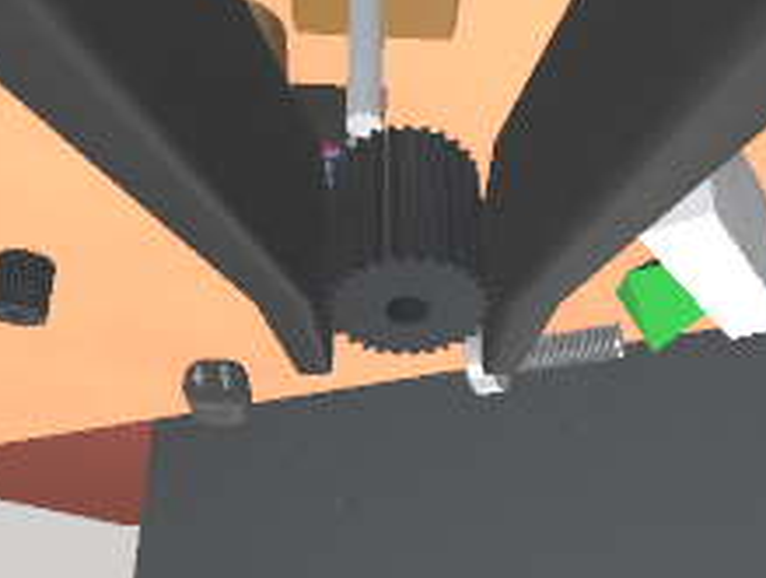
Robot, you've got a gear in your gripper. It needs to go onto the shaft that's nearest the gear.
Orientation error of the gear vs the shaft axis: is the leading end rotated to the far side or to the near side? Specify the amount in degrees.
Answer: 12° to the far side
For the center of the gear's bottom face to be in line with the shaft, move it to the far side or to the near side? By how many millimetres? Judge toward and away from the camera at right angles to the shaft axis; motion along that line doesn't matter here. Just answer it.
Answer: 4 mm to the far side
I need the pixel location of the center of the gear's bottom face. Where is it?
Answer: [405, 182]
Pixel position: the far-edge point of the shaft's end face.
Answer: [364, 137]
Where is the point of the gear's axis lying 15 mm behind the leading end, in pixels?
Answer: [407, 262]
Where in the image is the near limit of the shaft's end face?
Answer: [363, 113]
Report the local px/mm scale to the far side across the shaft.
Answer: 4.1
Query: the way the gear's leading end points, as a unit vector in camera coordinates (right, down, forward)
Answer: [-0.02, -0.84, 0.54]
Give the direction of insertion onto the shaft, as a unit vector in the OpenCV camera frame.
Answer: [0.00, -0.94, 0.35]
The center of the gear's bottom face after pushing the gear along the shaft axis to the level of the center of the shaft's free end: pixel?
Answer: [405, 110]
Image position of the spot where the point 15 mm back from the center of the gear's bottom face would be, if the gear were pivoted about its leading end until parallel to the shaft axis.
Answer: [405, 275]
